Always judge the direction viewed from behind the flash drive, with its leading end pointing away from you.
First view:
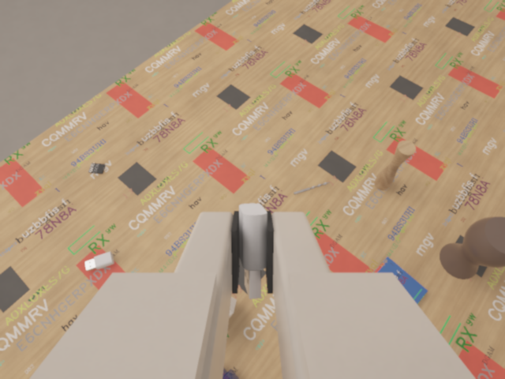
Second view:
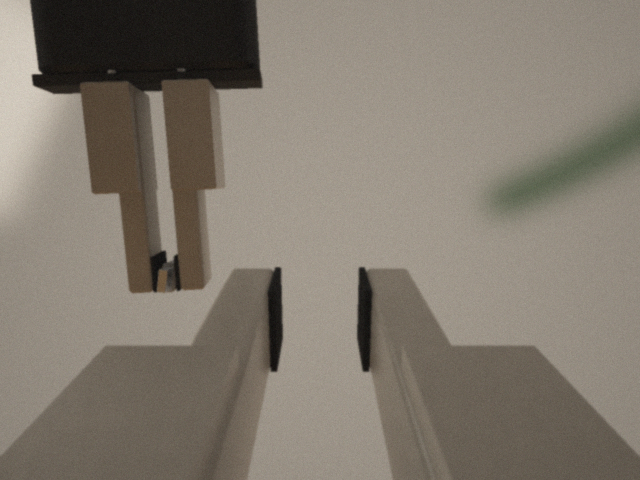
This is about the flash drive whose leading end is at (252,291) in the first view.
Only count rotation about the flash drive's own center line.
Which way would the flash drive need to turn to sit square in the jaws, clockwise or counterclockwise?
clockwise
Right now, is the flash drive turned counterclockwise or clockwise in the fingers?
counterclockwise
